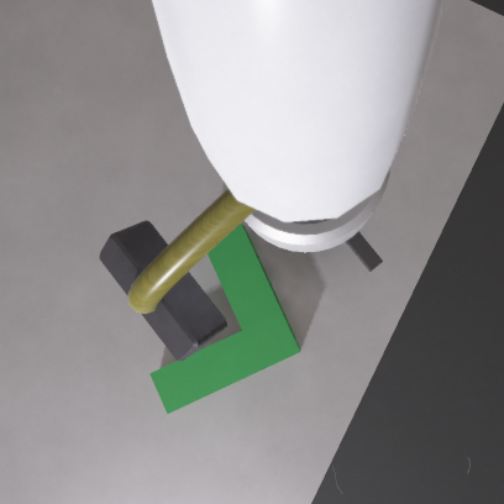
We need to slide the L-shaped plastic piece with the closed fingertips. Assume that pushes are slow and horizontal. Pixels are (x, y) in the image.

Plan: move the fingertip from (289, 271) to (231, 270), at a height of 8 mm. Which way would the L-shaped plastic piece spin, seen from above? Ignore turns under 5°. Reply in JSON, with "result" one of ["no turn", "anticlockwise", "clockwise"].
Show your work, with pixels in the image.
In the image, it goes mostly left.
The center of mass is at (234, 326).
The push's line passes above the center of mass.
Pushing left, above the center of mass, turns it counterclockwise.
Answer: {"result": "anticlockwise"}
